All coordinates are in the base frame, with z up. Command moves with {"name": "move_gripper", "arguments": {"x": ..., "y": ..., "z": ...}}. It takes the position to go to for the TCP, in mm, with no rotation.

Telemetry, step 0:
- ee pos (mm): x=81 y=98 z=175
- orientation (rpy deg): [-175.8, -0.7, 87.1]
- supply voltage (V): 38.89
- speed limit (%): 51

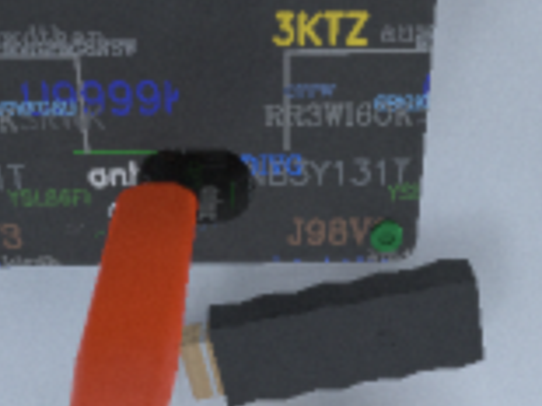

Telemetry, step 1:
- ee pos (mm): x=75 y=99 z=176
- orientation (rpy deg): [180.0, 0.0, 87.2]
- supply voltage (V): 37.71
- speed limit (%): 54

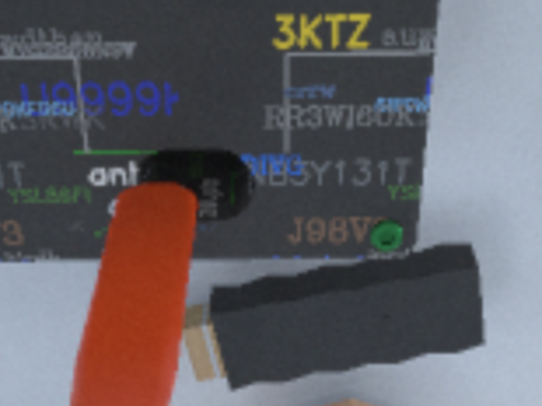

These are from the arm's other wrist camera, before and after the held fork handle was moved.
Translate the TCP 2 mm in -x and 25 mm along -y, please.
{"name": "move_gripper", "arguments": {"x": 73, "y": 74, "z": 176}}

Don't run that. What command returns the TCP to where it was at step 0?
{"name": "move_gripper", "arguments": {"x": 81, "y": 98, "z": 175}}
